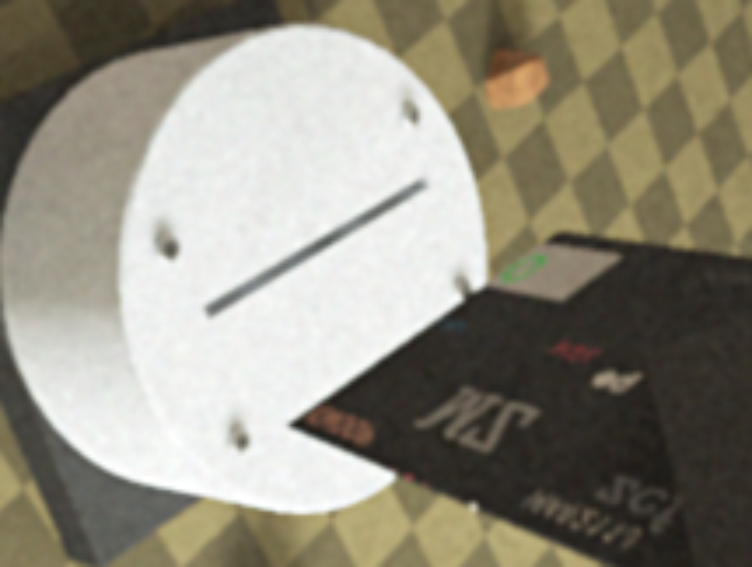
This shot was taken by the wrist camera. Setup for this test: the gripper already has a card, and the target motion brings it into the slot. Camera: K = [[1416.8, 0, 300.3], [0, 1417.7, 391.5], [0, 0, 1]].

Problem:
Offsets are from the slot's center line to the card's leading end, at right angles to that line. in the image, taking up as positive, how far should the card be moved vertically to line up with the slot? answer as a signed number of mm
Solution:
+12.7 mm
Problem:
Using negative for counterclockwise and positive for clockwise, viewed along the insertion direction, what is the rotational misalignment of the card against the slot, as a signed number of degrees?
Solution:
-7.1°
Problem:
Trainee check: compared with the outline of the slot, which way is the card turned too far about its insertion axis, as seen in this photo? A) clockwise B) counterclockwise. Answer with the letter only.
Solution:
B
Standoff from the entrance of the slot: 36.7 mm
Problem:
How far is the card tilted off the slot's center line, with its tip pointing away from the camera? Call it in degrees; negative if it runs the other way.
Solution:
10.9
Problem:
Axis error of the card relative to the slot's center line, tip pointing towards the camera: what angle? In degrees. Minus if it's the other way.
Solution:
-10.9
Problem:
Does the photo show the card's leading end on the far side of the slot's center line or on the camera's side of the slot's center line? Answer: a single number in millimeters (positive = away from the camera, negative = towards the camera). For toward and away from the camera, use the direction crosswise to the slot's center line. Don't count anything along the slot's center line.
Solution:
-11.9
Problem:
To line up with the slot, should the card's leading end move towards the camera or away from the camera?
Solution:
Away
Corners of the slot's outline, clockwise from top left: (201, 305), (426, 173), (430, 188), (207, 322)
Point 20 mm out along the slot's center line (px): (406, 241)
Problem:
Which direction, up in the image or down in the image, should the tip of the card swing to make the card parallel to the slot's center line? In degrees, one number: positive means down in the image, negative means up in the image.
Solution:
6.5
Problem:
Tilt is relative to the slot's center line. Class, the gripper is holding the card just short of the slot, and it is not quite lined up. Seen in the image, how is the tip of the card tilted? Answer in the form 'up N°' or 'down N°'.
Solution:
up 6.5°
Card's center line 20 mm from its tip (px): (513, 347)
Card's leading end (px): (428, 325)
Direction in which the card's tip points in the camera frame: [-0.49, -0.19, 0.85]
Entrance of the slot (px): (323, 243)
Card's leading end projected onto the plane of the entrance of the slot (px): (269, 318)
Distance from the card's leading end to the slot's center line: 17.4 mm
